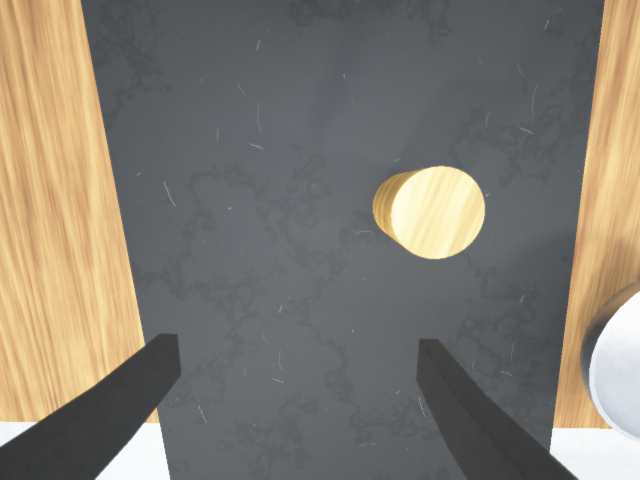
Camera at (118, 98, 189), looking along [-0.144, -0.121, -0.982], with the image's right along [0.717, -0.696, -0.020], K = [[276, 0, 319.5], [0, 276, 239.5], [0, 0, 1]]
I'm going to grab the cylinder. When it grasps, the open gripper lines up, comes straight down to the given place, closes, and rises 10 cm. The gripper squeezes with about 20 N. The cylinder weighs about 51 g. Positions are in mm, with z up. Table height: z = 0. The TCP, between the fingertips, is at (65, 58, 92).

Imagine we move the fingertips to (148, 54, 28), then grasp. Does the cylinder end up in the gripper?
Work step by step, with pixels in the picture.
Open fingertips: (335, 205) and (497, 207)
Their height above the table: 28 mm
Way in: clear.
The fingers overlap it by 26 mm from their tips.
Width at the pads: 44 mm
Once gripped, the pads press on it head-on.
Weight: about 51 g
Center of mass: (419, 209), 2 mm horizontally from the middle of where it's gripped
The pads can hold that.
Answer: Yes.

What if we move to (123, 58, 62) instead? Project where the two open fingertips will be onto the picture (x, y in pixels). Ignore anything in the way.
(291, 240) and (491, 243)

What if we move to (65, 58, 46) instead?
(222, 306) and (390, 309)
